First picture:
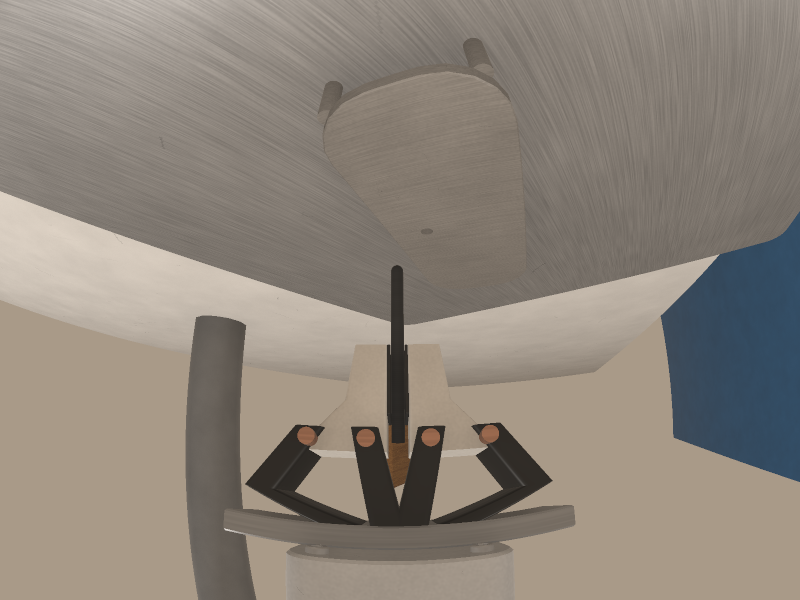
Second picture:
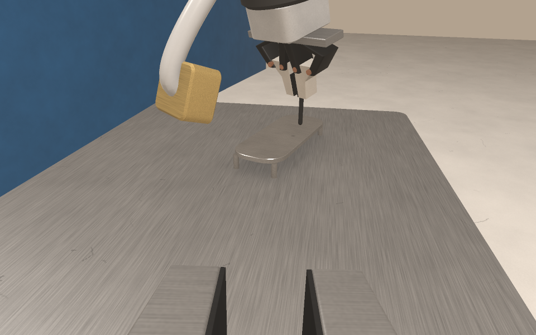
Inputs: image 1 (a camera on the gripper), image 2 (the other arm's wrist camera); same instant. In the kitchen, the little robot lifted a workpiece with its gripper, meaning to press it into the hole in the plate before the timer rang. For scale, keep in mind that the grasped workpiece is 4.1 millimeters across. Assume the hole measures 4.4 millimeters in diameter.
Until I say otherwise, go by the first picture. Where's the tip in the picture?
(397, 265)

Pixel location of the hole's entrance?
(426, 231)

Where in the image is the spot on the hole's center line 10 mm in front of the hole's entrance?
(428, 256)

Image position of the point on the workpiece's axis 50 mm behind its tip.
(398, 420)

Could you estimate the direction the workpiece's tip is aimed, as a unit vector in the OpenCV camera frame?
[-0.01, -0.95, 0.32]

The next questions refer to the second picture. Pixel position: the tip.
(300, 124)

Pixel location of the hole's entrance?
(292, 135)

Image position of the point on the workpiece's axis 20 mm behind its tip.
(301, 103)

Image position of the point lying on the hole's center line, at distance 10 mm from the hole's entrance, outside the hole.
(293, 126)

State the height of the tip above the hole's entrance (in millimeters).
14.5 mm

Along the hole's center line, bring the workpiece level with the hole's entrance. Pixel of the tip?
(299, 139)

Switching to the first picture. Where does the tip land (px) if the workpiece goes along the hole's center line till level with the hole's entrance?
(396, 228)

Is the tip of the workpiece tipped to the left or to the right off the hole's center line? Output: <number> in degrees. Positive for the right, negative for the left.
0

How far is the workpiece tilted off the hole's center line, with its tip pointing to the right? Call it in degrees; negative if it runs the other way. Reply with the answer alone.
0

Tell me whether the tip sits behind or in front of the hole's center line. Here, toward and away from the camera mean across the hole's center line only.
In front

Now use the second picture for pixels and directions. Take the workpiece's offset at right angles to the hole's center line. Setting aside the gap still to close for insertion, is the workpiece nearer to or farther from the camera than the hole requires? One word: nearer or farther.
nearer

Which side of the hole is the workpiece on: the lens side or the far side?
the lens side
